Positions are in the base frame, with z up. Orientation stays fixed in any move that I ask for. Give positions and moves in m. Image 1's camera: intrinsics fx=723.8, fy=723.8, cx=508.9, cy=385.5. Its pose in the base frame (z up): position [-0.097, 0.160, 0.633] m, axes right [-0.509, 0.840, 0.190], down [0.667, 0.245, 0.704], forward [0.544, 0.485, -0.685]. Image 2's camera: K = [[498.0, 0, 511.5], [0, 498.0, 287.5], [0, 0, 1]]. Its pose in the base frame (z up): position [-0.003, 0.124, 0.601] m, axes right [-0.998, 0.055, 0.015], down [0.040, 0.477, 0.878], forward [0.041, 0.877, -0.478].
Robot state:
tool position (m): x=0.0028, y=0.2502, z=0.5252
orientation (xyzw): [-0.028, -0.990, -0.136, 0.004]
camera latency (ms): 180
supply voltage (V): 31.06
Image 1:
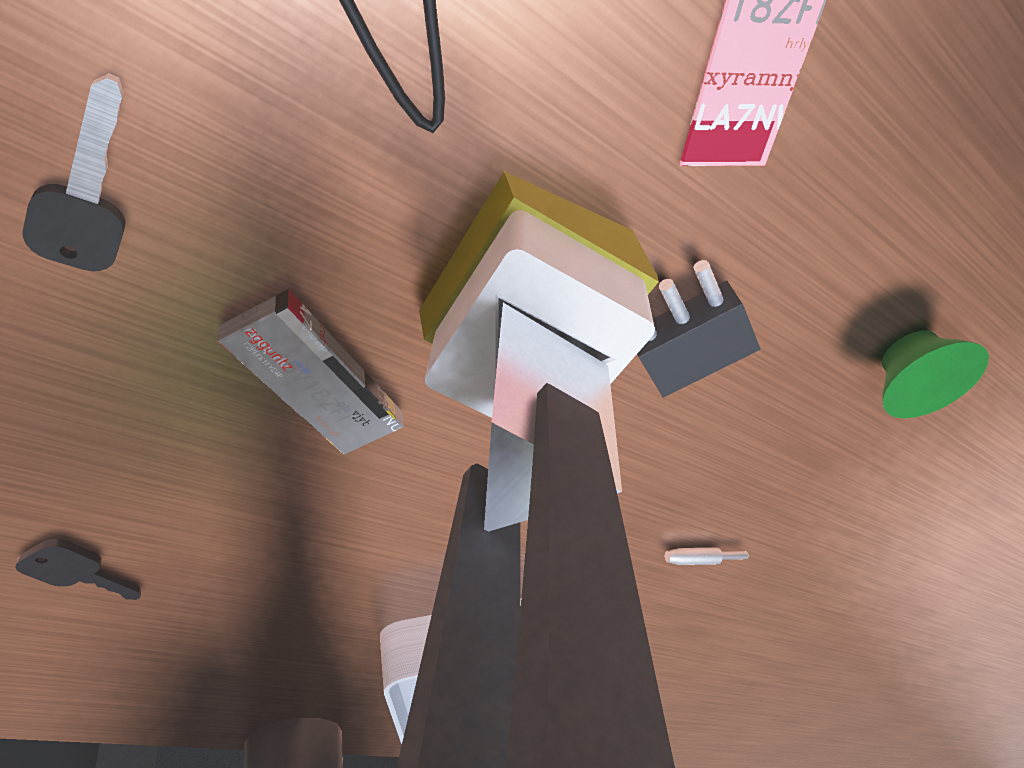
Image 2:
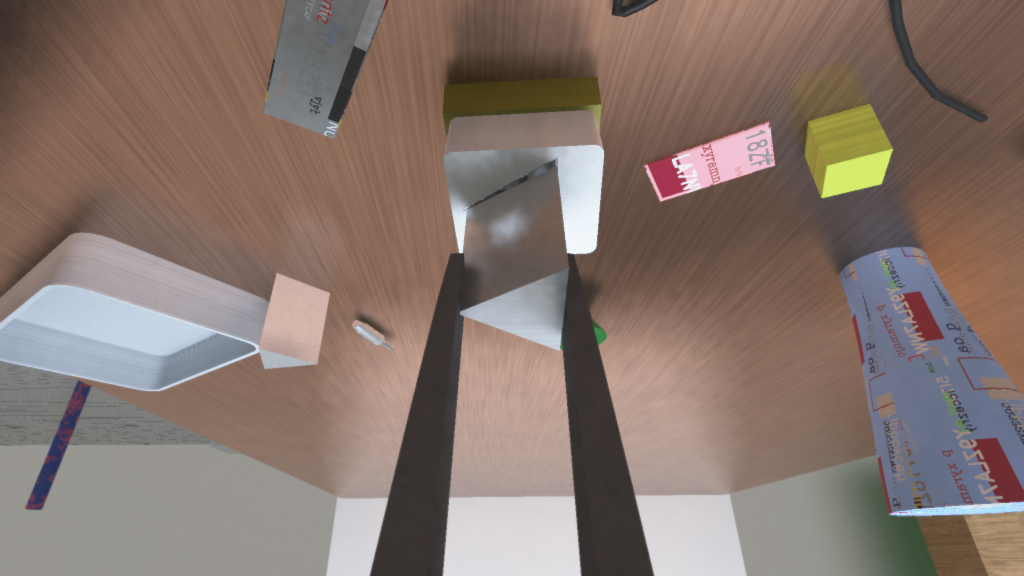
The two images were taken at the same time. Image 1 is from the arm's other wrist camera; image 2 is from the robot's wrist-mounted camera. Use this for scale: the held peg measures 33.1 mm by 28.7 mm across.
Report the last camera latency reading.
180 ms

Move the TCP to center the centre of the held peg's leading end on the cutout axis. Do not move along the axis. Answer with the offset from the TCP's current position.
x=-0.0002, y=-0.0001, z=0.0000
